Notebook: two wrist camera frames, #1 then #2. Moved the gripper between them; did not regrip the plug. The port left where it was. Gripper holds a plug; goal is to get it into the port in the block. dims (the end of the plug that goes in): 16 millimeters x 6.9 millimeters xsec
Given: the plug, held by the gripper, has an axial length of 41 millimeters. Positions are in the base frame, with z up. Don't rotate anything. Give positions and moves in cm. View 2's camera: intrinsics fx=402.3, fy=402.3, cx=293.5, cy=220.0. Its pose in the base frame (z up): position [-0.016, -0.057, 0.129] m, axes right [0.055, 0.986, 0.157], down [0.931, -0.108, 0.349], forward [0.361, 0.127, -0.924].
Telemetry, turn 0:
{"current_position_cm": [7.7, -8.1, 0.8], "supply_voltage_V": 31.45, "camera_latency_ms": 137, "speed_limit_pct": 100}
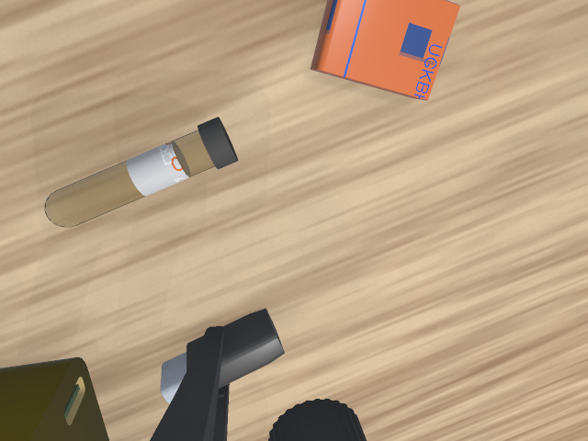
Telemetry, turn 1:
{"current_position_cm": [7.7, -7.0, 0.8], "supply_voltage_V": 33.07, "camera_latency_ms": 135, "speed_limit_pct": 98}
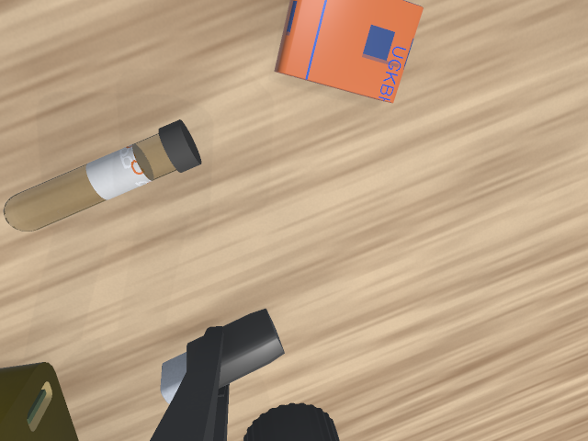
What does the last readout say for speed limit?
98%
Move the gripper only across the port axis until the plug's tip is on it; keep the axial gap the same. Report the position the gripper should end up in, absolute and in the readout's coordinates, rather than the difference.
[7.8, -7.0, 0.8]
